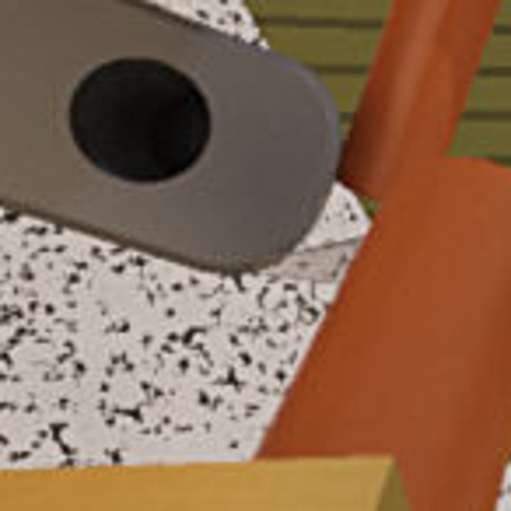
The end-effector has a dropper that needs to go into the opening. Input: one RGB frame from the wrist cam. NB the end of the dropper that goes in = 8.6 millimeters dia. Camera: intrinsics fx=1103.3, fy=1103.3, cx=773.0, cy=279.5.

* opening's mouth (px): (141, 120)
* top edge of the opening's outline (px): (138, 57)
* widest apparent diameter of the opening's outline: 144 px
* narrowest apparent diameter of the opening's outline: 125 px
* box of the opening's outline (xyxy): [68, 56, 211, 183]
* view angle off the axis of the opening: 9.3°
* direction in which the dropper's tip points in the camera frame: [-0.76, 0.02, 0.65]
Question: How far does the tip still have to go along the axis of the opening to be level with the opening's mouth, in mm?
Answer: Unclear when looking along the axis: about 0 to 8 mm. A side view would help.
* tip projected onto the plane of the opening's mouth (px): (262, 266)
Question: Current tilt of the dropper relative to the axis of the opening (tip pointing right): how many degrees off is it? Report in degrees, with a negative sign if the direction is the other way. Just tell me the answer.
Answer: -28.8
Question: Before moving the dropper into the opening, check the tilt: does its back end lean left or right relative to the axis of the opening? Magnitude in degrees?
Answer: 28.8° right
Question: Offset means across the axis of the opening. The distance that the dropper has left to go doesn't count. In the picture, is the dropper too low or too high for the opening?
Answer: It's too low in the picture.
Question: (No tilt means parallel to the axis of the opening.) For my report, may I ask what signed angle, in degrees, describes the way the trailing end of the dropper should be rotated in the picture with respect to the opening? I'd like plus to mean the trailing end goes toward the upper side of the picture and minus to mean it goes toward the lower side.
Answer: -4.0°
